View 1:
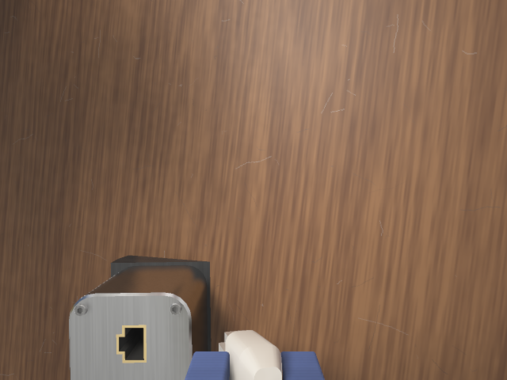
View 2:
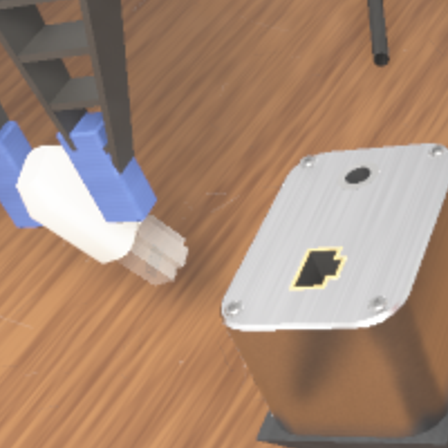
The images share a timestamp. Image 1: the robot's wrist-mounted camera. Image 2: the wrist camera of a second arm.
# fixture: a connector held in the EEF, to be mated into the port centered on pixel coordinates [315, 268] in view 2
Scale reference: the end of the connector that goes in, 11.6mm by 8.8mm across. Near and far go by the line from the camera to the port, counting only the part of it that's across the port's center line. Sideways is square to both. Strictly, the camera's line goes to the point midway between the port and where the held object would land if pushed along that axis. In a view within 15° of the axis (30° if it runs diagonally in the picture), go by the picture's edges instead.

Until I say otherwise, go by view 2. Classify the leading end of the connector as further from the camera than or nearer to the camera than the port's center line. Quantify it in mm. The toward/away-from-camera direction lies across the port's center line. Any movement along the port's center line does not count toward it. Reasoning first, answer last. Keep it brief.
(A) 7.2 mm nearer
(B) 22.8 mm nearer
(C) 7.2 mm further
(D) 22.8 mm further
View 2: tip at [170, 262], port at [315, 268]
View 1: tip at [233, 348], port at [134, 343]
Let g be the gap along the axis, d the offset away from view 2's camera, and s the offset to the right in view 2
s ≈ -29.4 mm
In view 2 it looks 15.0 mm out along the axis: 0.81 g + 0.59 d + 0.04 s = 15.0
In view 1 it looks 29.8 mm across the axis (right is positive): 0.96 d - 0.27 s = 29.8
Solving: g = 3.4 mm, d = 22.8 mm
So: D
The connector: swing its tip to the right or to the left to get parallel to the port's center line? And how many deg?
22° left
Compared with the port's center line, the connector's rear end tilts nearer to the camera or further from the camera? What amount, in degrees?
3° nearer
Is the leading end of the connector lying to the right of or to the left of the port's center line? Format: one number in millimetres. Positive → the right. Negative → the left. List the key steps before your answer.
Tip at [170, 262], port at [315, 268]
Gap along the axis ≈ 3.5 mm
Pushed straight in, it lands at [176, 273]
Its miss has a component of 127.2 px to the left
Scale that way ≈ 4.33 px/mm
Offset = 127.2 / 4.33 = 29.4 mm
So: -29.4
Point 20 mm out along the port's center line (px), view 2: [285, 199]
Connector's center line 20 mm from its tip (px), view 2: [107, 218]
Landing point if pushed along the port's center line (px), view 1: [234, 343]
